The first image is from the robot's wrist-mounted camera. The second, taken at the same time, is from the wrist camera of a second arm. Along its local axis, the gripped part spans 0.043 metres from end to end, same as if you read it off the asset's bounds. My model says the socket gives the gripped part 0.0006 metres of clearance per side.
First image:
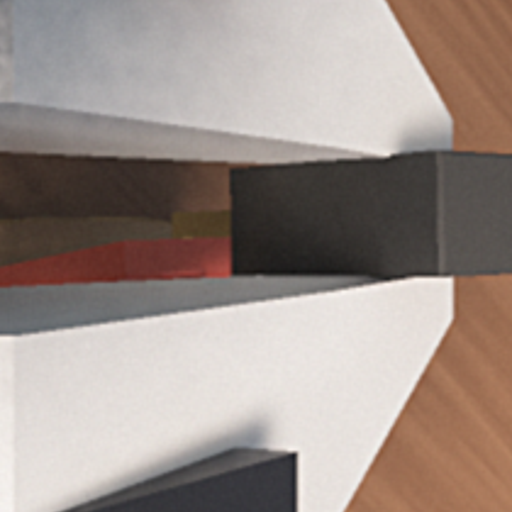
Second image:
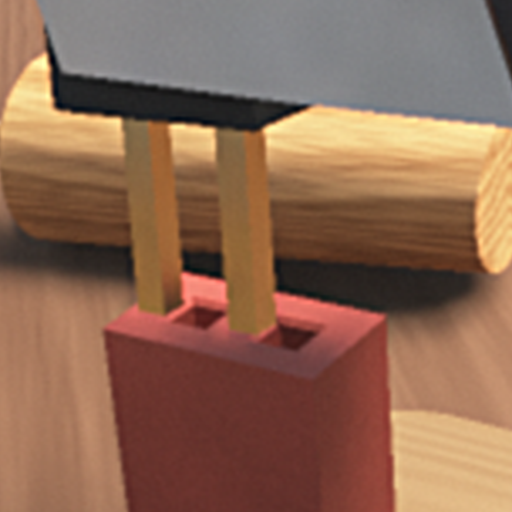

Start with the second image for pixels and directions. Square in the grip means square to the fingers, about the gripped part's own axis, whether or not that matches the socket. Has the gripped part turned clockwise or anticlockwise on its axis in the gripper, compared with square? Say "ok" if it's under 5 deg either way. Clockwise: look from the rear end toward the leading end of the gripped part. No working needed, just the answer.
ok
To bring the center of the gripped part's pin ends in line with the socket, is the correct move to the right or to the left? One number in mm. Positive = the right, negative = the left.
2.6
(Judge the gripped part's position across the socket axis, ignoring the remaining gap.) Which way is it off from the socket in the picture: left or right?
Left
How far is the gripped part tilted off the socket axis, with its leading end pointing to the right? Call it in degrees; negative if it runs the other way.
-1
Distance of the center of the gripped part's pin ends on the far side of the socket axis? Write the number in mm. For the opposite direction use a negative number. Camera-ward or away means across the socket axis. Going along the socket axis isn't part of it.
-5.8
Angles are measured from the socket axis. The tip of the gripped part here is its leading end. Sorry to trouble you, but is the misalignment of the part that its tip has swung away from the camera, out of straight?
No
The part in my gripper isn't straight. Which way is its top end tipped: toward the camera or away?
Away from the camera.
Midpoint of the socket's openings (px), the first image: (224, 290)
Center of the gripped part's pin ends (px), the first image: (225, 225)
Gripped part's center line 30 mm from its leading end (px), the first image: (423, 217)
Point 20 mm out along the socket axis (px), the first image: (338, 274)
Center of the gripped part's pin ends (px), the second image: (206, 317)
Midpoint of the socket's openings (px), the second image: (241, 322)
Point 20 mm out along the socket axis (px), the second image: (217, 69)
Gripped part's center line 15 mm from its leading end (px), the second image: (190, 112)
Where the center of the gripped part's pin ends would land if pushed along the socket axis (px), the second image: (210, 361)
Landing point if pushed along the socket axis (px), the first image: (206, 229)
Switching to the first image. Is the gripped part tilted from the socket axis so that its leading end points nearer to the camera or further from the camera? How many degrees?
Nearer, 1 deg
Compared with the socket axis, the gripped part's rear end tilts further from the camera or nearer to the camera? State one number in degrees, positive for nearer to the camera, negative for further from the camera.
-1
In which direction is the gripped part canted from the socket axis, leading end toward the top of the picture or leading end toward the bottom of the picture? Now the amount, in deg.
Up, 5 deg
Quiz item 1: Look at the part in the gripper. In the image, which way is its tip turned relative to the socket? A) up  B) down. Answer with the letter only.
A
